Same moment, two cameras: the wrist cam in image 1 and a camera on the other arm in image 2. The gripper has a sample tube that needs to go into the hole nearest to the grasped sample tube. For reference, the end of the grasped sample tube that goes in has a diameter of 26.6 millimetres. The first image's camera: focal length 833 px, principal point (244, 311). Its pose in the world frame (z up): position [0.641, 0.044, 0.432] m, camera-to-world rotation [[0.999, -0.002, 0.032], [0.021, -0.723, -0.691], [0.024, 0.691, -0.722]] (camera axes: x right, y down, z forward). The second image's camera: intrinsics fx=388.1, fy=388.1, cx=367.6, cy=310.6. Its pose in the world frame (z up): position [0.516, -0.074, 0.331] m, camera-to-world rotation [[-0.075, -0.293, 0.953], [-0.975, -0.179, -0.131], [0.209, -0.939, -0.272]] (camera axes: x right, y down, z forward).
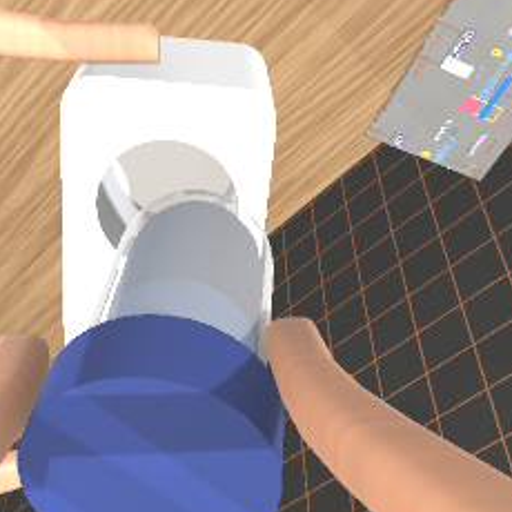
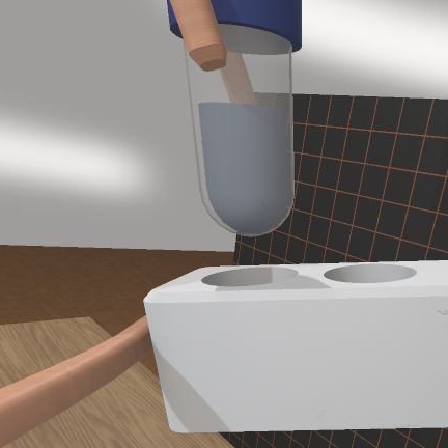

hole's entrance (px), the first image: (167, 208)
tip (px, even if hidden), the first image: (203, 231)
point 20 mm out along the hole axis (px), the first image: (161, 253)
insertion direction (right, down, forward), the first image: [-0.03, -0.50, 0.87]
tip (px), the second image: (251, 235)
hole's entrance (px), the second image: (251, 275)
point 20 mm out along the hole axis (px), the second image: (242, 205)
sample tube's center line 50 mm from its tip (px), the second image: (239, 40)
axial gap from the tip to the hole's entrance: 0.0112 m
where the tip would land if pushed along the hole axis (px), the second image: (255, 271)
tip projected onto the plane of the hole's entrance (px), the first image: (203, 207)
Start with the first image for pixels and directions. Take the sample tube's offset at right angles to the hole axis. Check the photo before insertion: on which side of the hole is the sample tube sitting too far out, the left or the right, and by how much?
The right, 6.9 mm
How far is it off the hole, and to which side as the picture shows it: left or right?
6.9 mm to the right
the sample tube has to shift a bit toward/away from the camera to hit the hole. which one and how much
away, 0.9 mm
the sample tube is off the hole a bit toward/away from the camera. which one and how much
toward, 0.9 mm
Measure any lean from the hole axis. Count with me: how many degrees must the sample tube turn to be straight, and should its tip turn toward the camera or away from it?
5 degrees, away from the camera.
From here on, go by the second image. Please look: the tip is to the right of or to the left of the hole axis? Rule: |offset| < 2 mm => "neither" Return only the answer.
neither
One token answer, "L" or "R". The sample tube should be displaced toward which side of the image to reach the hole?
L
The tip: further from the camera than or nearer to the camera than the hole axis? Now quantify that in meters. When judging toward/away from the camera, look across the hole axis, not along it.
further, 0.0069 m
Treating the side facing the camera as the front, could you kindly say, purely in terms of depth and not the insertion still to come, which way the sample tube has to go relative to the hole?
Toward the front
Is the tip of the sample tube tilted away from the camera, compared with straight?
Yes
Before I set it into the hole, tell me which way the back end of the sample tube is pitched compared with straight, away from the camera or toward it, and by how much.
Toward the camera by 6°
